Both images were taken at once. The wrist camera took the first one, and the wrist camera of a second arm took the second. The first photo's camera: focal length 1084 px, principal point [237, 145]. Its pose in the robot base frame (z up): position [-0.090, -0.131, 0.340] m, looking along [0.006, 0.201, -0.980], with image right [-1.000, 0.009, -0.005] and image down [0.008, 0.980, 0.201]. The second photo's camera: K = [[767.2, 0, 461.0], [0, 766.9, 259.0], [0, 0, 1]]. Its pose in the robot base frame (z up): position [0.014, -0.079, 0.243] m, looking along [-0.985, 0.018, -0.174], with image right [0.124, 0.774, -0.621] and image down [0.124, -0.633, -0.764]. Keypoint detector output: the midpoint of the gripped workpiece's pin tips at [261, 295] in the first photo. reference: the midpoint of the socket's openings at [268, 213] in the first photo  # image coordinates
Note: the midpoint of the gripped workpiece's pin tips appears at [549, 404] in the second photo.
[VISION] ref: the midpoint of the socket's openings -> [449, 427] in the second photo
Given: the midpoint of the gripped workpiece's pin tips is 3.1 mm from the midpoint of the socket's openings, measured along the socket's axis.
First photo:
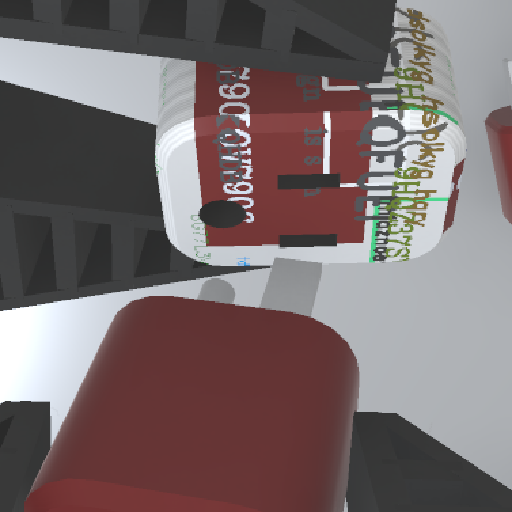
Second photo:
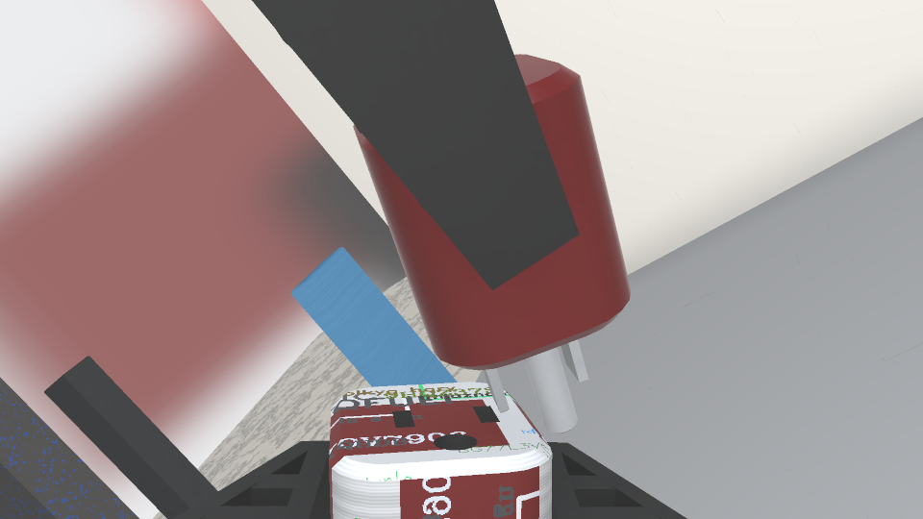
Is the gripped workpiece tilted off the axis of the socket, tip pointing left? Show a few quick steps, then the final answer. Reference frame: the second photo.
Tip at [549, 404]
20 mm back along its center line: [513, 285]
If it were straight, that would be at [550, 269]
The difference has a component of 38.3 px left
At about 7.15 px/mm, that's 38.3 / 7.15 = 5.4 mm
Its tail end leans asin(5.4 / 20) = 16° that way, so its tip points right
=> No
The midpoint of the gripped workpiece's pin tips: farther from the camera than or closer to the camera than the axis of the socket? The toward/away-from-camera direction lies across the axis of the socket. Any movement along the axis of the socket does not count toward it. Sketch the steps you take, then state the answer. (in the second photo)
The second photo: tip at [549, 404], socket at [449, 427]
The first photo: tip at [261, 295], socket at [268, 213]
Let g be the gap along the axis, d the offset away from the second photo's camera, and s the offset to the right in the second photo
s ≈ 14.6 mm
In the second photo it looks 3.1 mm out along the axis: 0.94 g + 0.33 d - 0.02 s = 3.1
In the first photo it looks -1.3 mm across the axis (right is positive): 0.98 d - 0.2 s = -1.3
Solving: g = 3.0 mm, d = 1.7 mm
=> Farther
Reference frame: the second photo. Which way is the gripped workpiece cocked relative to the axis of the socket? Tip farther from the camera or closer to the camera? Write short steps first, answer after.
If it were straight, the gripped workpiece would be seen about 72° from end-on
It's seen about 57° from end-on
Its tail end leans 72 - 57 = 15° closer to the camera, so its tip points farther from the camera
=> Farther
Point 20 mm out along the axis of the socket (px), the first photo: [271, 351]
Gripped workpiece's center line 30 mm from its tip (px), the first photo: [208, 461]
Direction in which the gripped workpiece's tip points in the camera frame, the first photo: [0.22, -0.51, 0.83]
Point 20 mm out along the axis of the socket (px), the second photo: [448, 292]
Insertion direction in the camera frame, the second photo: [0.01, 0.99, 0.13]
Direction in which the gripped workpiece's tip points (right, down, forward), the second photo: [0.29, 0.89, 0.36]
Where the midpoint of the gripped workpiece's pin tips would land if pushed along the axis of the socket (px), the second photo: [549, 424]
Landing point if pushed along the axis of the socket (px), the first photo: [260, 276]
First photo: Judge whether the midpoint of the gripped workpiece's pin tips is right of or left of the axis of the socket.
Left
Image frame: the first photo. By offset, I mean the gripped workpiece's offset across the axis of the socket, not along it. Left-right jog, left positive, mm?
-1.2 mm
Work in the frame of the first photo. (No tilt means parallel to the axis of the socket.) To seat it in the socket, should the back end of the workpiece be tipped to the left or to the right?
right
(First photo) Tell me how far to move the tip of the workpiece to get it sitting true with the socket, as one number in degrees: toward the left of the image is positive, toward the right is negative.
12°
